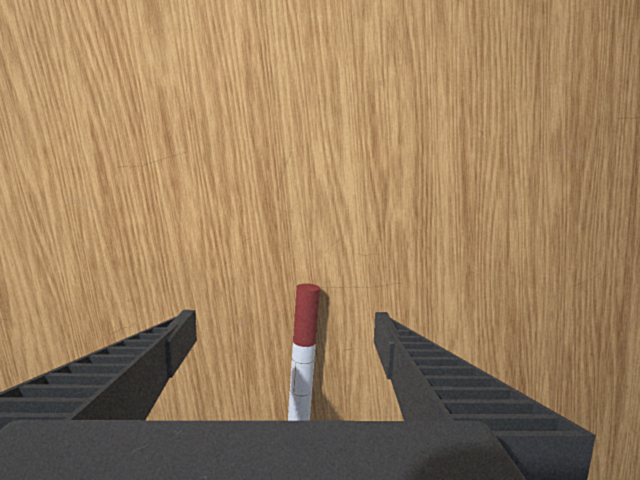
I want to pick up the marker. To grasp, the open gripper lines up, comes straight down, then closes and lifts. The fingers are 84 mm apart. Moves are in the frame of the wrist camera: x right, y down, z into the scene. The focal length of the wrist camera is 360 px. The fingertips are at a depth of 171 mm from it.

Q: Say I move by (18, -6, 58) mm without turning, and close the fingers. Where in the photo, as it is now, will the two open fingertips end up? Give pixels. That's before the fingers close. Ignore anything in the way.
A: (256, 294) and (388, 296)

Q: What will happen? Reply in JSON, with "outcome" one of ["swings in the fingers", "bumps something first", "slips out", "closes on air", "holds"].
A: {"outcome": "closes on air"}
